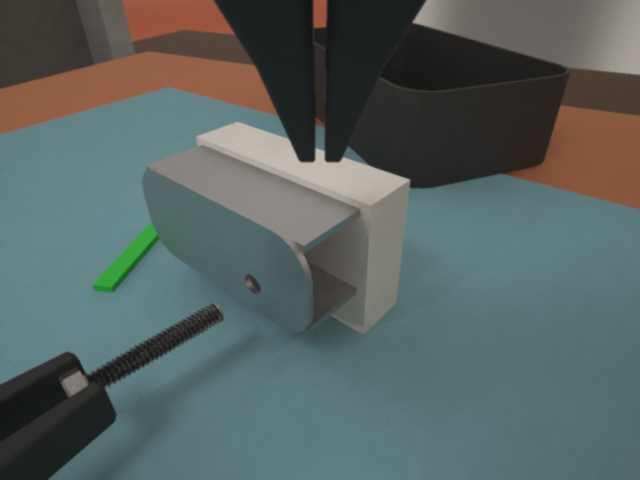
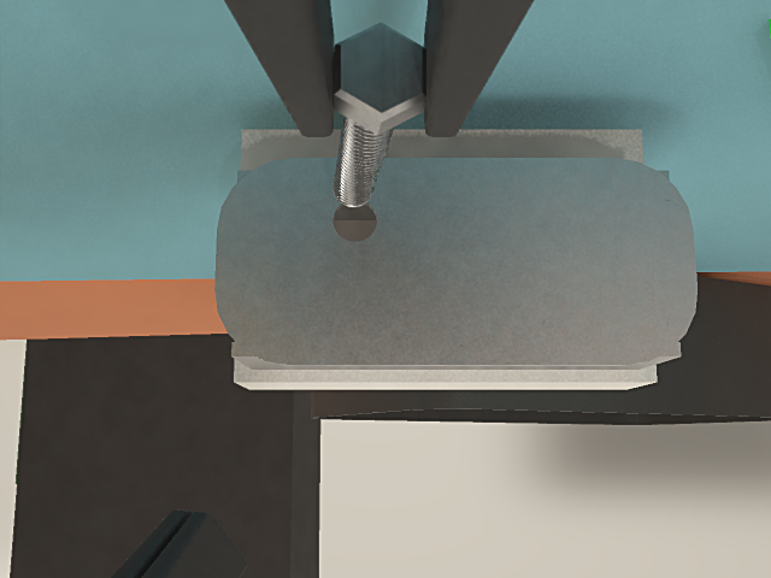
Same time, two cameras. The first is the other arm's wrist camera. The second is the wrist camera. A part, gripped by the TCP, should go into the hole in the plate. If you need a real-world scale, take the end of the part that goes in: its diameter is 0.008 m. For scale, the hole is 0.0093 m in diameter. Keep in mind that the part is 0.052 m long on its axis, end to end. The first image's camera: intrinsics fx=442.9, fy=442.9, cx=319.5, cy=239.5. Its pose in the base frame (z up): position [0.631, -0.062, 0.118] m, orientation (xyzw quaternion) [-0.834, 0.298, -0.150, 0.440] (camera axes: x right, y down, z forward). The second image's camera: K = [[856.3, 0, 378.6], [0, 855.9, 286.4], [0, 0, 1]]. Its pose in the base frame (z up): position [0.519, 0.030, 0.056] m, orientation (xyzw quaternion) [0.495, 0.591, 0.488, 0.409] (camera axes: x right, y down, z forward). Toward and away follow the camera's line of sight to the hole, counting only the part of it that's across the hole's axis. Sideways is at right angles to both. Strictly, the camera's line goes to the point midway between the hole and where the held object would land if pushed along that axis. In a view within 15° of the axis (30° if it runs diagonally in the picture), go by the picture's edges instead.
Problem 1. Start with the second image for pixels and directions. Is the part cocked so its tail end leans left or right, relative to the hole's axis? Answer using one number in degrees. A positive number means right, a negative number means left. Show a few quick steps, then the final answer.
Leading end at (353, 188)
50 mm back along its center line: (380, 74)
If it were straight, that would be at (341, 76)
The difference has a component of 38.4 px right
At about 7.42 px/mm, that's 38.4 / 7.42 = 5.2 mm
Its tail end leans asin(5.2 / 50) = 6° that way, so its leading end points left
=> +6

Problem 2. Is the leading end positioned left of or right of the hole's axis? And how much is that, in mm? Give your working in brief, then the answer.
Leading end at (353, 188), hole at (355, 220)
Gap along the axis ≈ 16.7 mm
Pushed straight in, it lands at (355, 212)
Its miss has a component of 1.2 px right
Scale that way ≈ 4.74 px/mm
Offset = 1.2 / 4.74 = 0.3 mm
=> 0.3 mm right

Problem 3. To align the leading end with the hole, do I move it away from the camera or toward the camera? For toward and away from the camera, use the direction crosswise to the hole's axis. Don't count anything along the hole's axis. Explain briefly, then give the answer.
The second image: leading end at (353, 188), hole at (355, 220)
The first image: leading end at (218, 311), hole at (252, 284)
Let g be the gap along the axis, d the offset away from the second image's camera, and s the offset to the right in the second image
s ≈ 0.2 mm
In the second image it looks 6.1 mm out along the axis: 0.26 g + 0.96 d = 6.1
In the first image it looks 15.4 mm out along the axis: 0.89 g + 0.3 d + 0.36 s = 15.4
Solving: g = 16.6 mm, d = 1.9 mm
=> Toward
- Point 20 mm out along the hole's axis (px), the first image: (210, 312)
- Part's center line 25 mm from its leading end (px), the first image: (153, 348)
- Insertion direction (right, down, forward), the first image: [0.66, -0.43, 0.62]
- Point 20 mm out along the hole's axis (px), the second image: (352, 192)
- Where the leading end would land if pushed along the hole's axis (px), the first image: (253, 288)

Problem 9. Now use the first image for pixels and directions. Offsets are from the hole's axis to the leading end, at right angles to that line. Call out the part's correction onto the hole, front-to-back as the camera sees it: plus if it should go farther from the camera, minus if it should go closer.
-1.3 mm

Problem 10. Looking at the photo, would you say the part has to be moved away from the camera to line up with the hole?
No
